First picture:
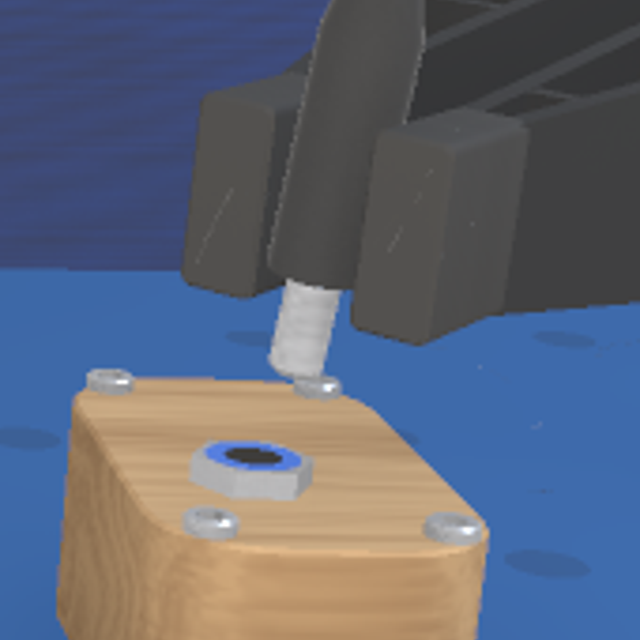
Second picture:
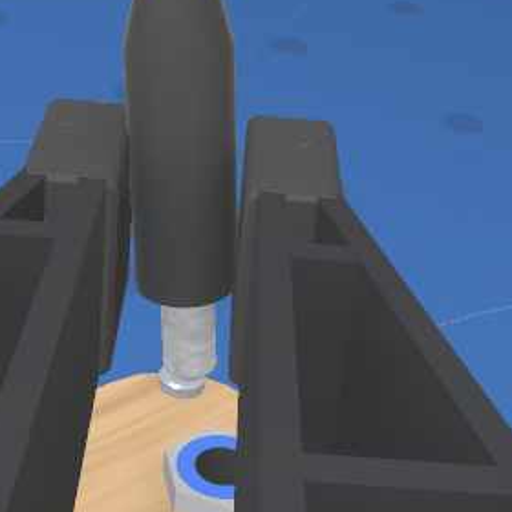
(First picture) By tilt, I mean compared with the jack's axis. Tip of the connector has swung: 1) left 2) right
1
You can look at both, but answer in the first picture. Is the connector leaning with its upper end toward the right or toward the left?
Its upper end is leaning toward the right.
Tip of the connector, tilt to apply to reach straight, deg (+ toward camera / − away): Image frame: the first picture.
4°
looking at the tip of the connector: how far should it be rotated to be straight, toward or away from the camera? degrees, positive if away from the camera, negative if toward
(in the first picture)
-4°
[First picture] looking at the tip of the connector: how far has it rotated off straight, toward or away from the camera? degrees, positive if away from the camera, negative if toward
+4°
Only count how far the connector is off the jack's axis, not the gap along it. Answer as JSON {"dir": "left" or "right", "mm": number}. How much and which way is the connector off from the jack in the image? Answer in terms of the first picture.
{"dir": "right", "mm": 3.2}
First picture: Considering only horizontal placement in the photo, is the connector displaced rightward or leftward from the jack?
It's displaced rightward.
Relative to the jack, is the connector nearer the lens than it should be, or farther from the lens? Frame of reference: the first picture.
Nearer
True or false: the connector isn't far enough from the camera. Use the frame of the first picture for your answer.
True
